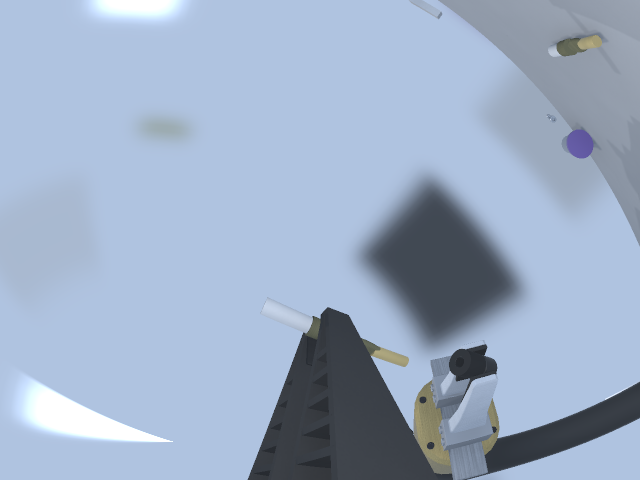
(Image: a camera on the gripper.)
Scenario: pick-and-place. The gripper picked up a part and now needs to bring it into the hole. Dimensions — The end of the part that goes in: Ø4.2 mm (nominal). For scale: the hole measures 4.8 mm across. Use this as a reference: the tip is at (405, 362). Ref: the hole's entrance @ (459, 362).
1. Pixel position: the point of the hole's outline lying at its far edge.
(455, 361)

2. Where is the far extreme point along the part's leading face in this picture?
(403, 361)

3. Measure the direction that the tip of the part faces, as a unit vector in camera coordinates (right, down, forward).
[0.90, 0.42, 0.10]

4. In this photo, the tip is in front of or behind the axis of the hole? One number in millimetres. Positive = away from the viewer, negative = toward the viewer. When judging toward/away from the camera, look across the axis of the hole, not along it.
1.2

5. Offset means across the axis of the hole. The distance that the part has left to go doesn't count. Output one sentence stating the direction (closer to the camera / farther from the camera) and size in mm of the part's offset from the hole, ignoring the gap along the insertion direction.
The part is 1.2 mm farther from the camera.

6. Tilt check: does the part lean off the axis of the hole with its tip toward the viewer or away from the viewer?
toward

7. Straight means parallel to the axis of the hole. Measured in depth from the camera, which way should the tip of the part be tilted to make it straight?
Away from the camera

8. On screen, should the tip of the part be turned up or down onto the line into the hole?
up
